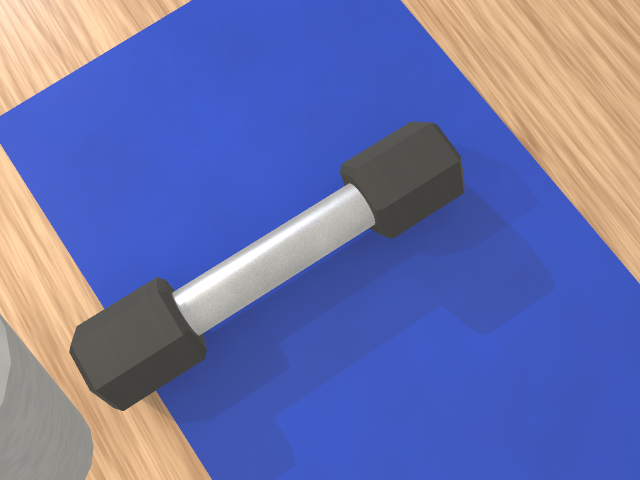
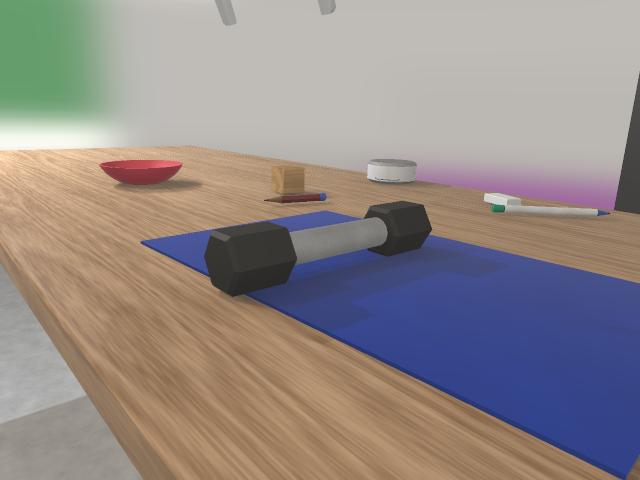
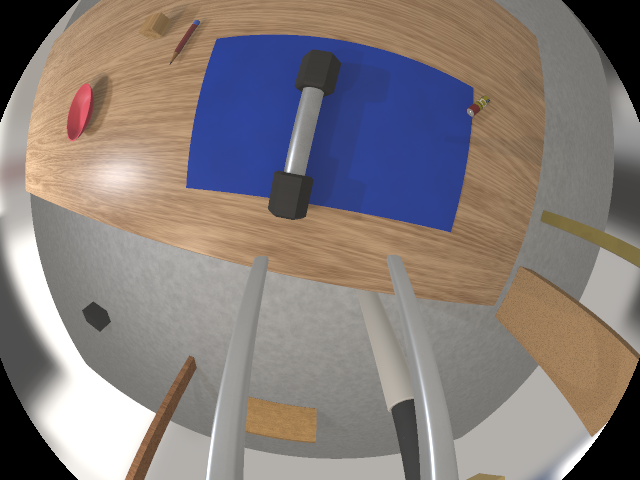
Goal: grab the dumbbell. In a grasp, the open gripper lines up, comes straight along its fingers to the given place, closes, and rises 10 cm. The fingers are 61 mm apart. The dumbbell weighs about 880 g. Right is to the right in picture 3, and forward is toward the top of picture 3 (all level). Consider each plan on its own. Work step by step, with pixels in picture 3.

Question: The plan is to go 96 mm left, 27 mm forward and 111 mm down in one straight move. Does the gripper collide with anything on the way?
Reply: Path of the gripper's tip: (328, 258) to (231, 191)
Height above the table: 162 mm to 51 mm
Nothing is in the way.
Answer: No.

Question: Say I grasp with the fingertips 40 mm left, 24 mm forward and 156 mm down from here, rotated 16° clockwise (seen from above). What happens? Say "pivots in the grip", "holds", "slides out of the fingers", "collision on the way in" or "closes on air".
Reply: Open fingertips: (266, 182) and (315, 195)
Their height above the table: 7 mm
Way in: clear.
The fingers overlap it by 38 mm from their tips.
Width at the pads: 45 mm
Once gripped, the pads press on it head-on.
Weight: about 880 g
Center of mass: (303, 130)
That's more twist than the pads can resist.
Answer: pivots in the grip
